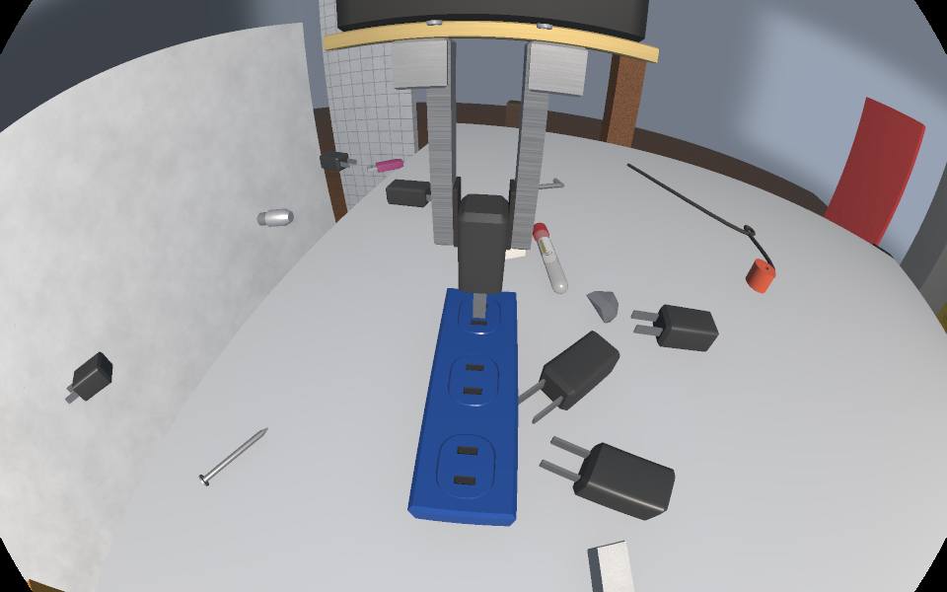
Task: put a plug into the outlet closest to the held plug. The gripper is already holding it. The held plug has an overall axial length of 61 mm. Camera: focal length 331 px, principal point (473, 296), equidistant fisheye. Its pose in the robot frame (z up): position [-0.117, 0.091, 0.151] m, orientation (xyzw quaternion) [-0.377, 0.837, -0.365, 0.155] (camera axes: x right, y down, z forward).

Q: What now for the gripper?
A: It's lined up and straight, so push it straight in.

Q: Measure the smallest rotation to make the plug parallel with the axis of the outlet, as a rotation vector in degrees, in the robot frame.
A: [0, 0, 0]

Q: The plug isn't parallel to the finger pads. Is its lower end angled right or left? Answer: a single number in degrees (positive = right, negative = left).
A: 0

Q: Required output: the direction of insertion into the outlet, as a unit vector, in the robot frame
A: [0.00, 0.00, -1.00]

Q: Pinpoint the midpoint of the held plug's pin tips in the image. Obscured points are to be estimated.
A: (479, 308)

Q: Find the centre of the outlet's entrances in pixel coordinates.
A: (479, 313)

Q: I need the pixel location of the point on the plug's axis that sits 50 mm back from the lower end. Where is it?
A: (483, 226)

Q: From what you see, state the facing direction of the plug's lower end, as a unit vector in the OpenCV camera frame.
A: [-0.02, 0.73, 0.68]

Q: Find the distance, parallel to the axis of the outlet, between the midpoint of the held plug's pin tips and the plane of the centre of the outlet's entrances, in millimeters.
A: 4.0 mm

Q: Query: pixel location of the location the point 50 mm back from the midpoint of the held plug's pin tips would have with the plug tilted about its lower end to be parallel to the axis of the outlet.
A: (483, 226)

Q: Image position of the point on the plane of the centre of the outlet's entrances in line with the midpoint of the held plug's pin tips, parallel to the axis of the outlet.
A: (479, 313)
